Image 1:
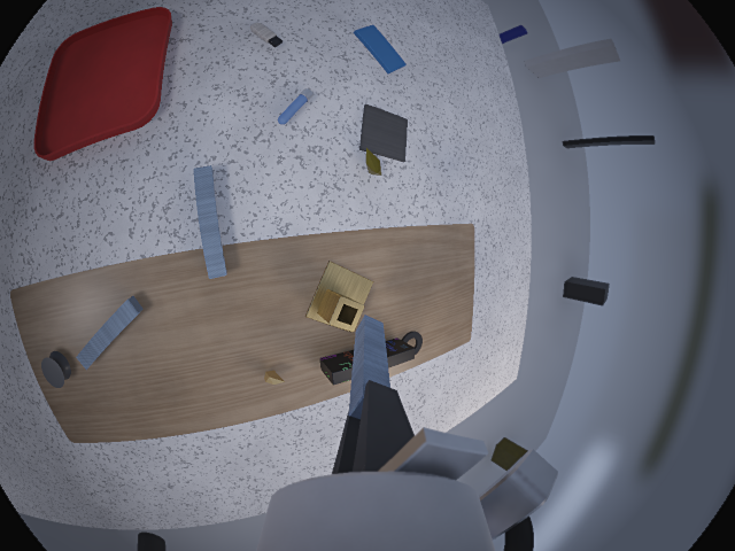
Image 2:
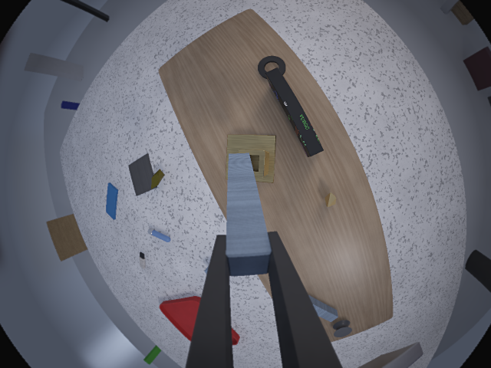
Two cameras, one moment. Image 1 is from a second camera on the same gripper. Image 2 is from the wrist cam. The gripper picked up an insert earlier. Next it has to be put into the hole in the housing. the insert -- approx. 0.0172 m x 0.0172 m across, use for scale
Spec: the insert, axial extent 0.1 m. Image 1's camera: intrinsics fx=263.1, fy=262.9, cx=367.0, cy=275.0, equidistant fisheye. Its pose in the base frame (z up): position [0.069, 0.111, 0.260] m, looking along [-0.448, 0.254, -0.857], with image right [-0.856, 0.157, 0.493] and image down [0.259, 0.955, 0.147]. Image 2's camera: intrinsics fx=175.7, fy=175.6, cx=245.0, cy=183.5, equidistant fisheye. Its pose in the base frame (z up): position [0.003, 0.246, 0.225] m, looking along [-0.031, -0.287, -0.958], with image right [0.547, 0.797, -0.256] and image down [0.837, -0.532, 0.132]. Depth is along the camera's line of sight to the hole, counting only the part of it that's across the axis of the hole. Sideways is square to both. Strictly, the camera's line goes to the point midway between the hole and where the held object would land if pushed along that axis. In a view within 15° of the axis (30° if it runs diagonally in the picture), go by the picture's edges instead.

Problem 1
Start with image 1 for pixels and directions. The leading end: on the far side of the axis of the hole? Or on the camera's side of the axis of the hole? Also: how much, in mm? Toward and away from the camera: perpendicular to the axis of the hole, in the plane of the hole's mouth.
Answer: far side, 1 mm
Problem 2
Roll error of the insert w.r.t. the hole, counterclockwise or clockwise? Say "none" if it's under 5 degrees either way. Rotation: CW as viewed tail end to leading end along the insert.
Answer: none
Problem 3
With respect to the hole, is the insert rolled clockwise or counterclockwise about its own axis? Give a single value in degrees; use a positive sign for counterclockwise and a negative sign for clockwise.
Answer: 1
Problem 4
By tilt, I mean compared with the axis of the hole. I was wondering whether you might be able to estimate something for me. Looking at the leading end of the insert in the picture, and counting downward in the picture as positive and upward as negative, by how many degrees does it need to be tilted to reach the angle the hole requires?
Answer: +23°
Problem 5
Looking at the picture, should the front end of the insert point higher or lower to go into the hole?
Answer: lower
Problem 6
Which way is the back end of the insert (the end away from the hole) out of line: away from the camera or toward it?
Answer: Toward it
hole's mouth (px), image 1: (347, 314)
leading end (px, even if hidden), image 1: (369, 326)
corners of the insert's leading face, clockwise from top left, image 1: (365, 315), (381, 322), (373, 337), (357, 329)
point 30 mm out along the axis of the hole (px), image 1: (362, 324)
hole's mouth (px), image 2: (250, 163)
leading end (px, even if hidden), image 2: (239, 162)
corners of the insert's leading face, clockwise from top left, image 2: (229, 154), (248, 153), (248, 169), (230, 170)
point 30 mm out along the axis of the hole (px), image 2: (243, 163)
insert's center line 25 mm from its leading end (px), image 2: (240, 176)
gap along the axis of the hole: 39 mm
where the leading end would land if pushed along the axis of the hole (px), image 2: (249, 161)
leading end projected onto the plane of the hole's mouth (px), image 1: (349, 313)
